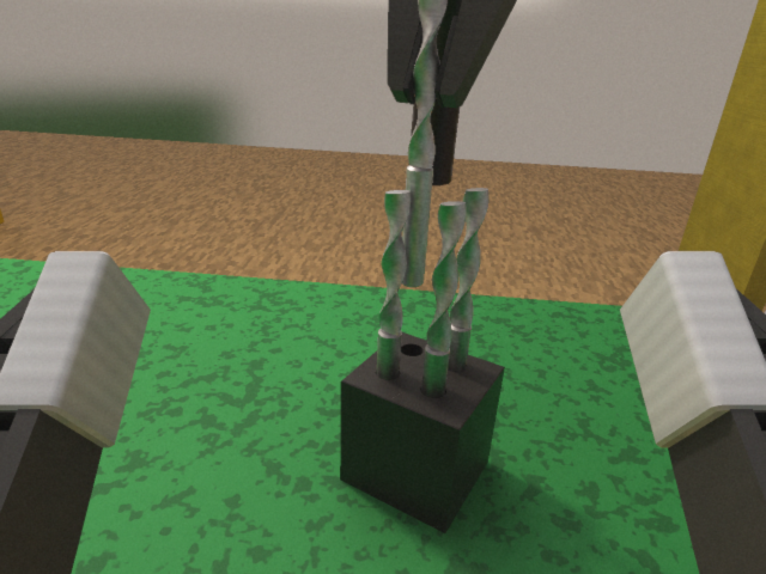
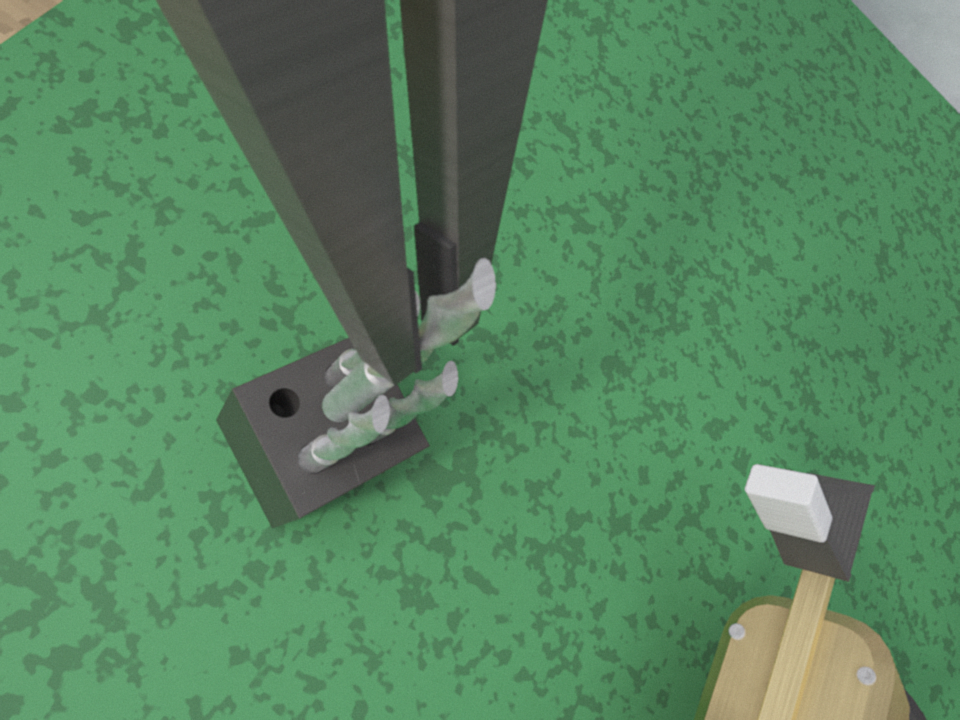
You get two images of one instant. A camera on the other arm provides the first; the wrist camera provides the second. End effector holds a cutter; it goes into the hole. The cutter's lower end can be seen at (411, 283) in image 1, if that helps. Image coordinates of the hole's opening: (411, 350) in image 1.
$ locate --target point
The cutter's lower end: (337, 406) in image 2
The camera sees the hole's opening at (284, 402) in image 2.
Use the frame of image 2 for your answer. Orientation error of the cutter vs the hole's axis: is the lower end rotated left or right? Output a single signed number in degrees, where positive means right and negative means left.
0

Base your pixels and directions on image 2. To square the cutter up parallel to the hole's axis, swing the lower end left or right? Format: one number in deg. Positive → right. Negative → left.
0

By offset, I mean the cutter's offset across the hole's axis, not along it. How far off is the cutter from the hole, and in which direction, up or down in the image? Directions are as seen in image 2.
8.2 mm down

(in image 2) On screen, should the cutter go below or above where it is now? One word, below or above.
above

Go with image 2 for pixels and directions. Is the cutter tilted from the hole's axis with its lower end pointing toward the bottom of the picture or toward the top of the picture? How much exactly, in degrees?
0°

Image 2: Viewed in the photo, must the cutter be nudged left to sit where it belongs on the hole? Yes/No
Yes
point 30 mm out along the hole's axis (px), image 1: (416, 287)
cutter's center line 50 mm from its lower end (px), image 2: (393, 360)
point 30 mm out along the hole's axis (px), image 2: (303, 381)
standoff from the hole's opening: 37.2 mm
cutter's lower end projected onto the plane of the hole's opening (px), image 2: (310, 430)
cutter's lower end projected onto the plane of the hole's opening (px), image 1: (405, 365)

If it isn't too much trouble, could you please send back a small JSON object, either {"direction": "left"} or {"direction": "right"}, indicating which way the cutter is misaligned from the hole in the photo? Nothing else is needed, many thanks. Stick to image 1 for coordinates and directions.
{"direction": "left"}

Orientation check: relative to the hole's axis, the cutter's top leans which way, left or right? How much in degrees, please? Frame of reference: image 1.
0°
